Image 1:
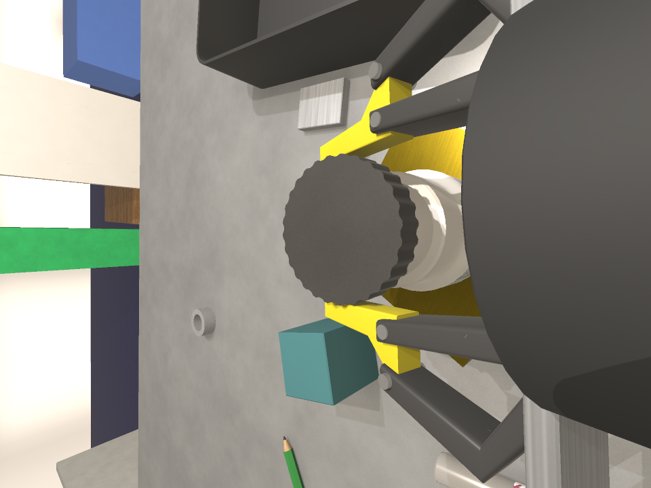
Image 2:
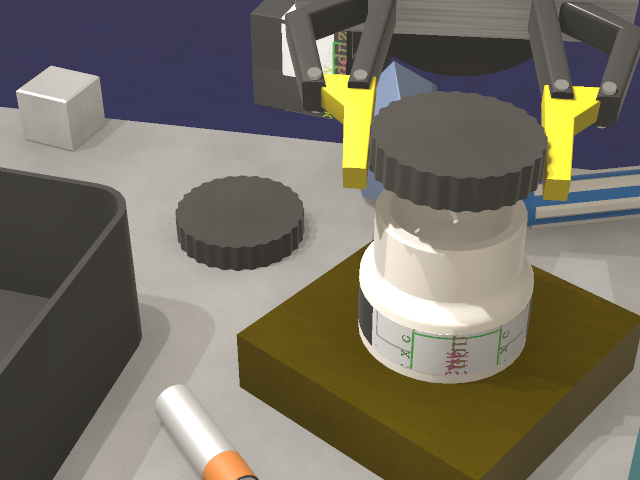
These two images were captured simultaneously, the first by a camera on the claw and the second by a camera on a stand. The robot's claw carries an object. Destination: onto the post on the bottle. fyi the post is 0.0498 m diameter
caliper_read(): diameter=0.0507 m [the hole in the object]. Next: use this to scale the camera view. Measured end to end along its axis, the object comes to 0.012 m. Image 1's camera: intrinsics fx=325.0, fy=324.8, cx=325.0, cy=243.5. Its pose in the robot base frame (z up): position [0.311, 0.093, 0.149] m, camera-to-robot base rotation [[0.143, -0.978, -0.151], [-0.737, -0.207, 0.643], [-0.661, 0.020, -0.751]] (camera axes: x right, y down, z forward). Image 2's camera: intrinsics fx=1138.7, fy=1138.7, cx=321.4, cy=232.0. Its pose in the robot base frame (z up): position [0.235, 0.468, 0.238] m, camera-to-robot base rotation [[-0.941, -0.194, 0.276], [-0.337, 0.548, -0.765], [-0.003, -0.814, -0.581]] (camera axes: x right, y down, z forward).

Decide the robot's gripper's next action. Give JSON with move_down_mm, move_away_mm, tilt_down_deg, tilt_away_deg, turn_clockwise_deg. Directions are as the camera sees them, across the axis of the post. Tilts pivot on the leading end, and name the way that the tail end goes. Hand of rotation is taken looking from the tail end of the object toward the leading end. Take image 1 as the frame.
{"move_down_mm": -0.4, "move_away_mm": -4.1, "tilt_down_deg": -1, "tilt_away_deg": 1, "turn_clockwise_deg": 0}

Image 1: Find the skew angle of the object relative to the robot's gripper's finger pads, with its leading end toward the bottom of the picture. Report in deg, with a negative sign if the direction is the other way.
-2
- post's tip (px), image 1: (387, 230)
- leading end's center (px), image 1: (352, 230)
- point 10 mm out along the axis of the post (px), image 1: (374, 229)
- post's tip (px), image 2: (451, 207)
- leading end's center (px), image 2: (455, 164)
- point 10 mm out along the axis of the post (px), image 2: (453, 182)
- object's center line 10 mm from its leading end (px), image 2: (458, 136)
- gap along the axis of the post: 19.2 mm
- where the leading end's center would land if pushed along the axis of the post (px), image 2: (451, 214)
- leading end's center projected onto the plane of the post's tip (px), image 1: (378, 230)
